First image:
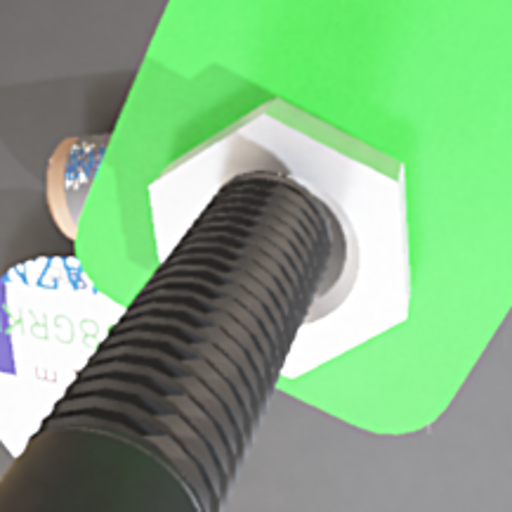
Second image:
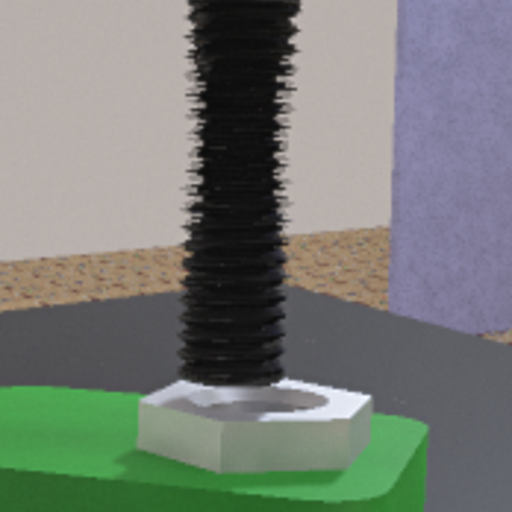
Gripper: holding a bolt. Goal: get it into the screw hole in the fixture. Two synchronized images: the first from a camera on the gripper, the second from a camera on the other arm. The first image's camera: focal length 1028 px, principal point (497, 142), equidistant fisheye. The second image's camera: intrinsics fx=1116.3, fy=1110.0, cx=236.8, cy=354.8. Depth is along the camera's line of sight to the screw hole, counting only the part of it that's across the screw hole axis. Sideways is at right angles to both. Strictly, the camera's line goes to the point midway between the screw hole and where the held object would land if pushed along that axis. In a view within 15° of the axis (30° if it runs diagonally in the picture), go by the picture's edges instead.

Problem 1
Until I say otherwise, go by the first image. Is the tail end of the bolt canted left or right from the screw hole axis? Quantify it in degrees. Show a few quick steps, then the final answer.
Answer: Tip at (268, 232)
50 mm back along its center line: (114, 500)
If it were straight, that would be at (137, 503)
The difference has a component of 22.1 px left
At about 13.52 px/mm, that's 22.1 / 13.52 = 1.6 mm
Its tail end leans asin(1.6 / 50) = 2° that way, so its tip points right
Answer: Left, 2°
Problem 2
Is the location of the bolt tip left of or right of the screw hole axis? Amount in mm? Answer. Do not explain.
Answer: Left, 2.0 mm
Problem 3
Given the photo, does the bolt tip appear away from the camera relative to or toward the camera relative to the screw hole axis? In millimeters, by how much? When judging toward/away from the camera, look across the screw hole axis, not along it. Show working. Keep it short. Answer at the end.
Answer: The first image: tip at (268, 232), screw hole at (277, 253)
The second image: tip at (231, 377), screw hole at (258, 398)
Let g be the gap along the axis, d the offset away from the first image's camera, and s the offset to the right in the first image
s ≈ -2.0 mm
In the first image it looks -1.7 mm out along the axis: 0.46 g + 0.89 d + 0.02 s = -1.7
In the second image it looks 2.9 mm out along the axis: 0.98 g - 0.05 d + 0.18 s = 2.9
Solving: g = 3.1 mm, d = -3.5 mm
Answer: Toward, 3.5 mm
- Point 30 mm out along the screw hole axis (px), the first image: (216, 386)
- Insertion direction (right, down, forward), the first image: [0.00, -0.32, 0.95]
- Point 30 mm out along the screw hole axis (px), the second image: (264, 188)
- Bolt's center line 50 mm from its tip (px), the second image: (243, 14)
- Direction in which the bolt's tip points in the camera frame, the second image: [-0.03, 0.98, 0.19]
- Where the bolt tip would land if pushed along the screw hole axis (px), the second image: (230, 398)
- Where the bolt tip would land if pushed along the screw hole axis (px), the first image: (274, 222)
